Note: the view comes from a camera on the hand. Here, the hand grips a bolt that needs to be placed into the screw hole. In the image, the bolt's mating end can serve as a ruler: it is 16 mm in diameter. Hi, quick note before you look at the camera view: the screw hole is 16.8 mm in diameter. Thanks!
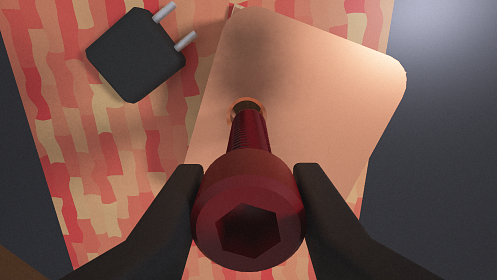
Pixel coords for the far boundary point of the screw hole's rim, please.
[246, 133]
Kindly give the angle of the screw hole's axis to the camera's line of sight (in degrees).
15.5°
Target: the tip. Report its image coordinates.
[248, 124]
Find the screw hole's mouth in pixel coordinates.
[246, 117]
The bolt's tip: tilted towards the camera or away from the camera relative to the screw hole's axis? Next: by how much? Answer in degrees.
0.0°
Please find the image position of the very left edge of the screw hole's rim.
[230, 117]
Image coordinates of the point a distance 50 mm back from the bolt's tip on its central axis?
[248, 173]
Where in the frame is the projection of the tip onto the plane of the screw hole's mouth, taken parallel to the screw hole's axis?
[248, 119]
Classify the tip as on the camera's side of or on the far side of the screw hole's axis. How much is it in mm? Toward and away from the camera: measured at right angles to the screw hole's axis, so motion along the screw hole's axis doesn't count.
far side, 0.8 mm
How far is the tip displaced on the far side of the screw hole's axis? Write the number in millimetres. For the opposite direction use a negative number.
0.8
